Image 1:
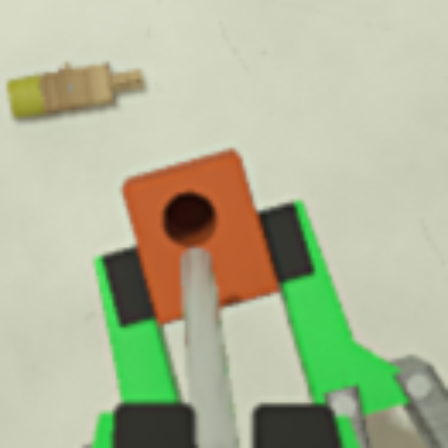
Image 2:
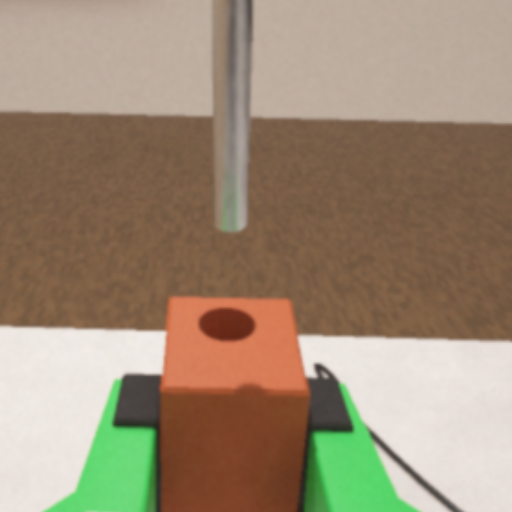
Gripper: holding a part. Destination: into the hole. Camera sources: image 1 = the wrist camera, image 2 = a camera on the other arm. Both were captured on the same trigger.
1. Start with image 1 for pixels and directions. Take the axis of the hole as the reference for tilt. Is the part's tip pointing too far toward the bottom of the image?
No
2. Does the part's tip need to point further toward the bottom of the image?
Yes
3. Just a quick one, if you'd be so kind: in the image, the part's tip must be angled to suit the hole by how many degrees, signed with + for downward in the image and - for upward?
+8°
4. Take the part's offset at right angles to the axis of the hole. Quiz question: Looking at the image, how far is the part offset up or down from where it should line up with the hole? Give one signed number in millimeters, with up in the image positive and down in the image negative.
-5.1 mm
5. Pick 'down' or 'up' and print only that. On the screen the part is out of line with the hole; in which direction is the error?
down
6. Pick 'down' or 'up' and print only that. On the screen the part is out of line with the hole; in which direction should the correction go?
up
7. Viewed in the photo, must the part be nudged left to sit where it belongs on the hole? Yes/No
Yes
